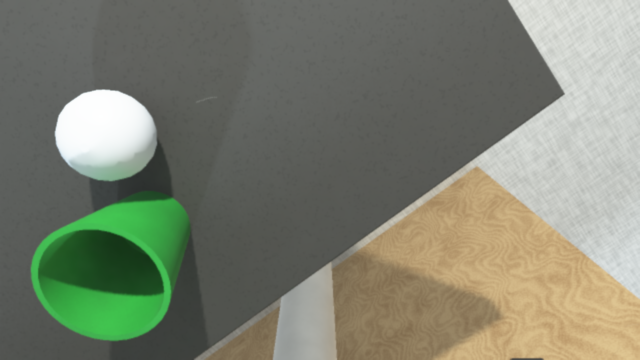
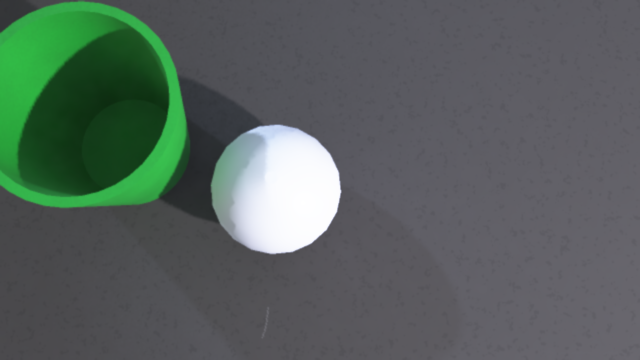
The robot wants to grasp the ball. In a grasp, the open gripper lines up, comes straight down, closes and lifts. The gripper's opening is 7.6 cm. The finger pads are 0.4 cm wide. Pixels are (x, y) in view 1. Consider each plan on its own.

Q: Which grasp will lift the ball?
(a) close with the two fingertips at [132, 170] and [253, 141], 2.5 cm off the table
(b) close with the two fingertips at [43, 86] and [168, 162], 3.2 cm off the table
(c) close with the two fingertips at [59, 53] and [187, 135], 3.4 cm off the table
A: (b)
